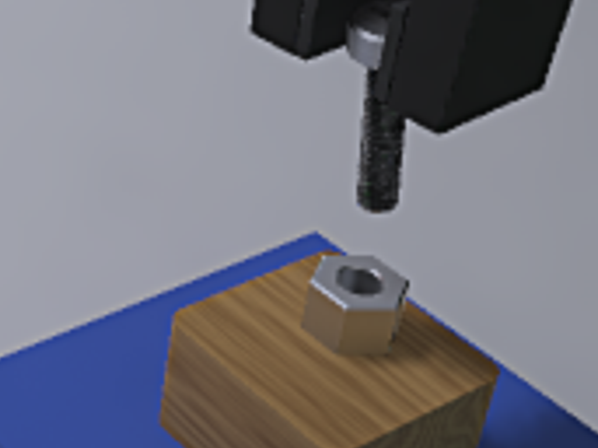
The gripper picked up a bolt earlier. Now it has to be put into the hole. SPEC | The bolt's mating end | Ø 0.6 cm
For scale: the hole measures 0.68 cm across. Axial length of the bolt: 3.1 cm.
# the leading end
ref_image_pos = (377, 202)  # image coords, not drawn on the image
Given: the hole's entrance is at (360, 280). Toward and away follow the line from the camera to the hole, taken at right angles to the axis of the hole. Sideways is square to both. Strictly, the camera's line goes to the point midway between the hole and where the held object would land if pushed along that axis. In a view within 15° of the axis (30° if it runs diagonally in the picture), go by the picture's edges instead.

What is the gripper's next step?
Tilt the bolt's tail end 6 deg to the right and 5 deg away from the viewer, pivoting on its leading end. Then slide it straight in.
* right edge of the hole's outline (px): (383, 285)
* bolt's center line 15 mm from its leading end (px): (384, 117)
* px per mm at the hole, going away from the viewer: 3.9
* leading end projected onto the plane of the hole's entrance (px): (359, 278)
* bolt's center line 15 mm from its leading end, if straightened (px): (396, 113)
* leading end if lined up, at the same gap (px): (377, 203)
